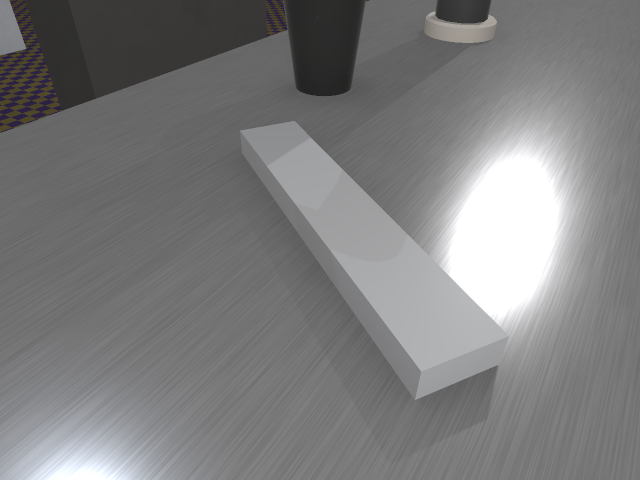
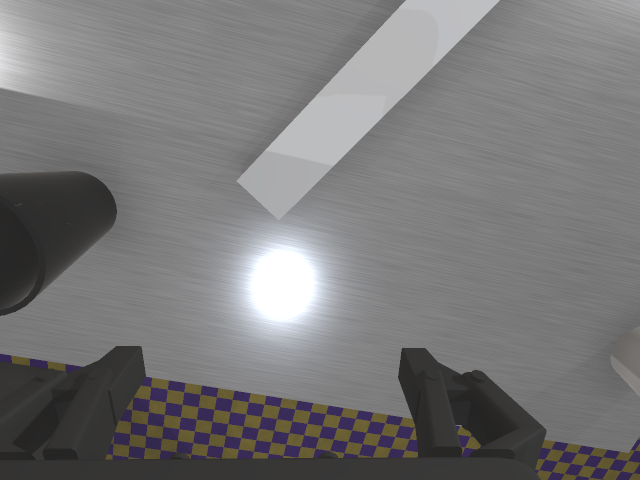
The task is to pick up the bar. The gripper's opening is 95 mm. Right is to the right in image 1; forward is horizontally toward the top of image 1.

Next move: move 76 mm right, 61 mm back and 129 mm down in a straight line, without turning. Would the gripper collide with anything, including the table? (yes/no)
no
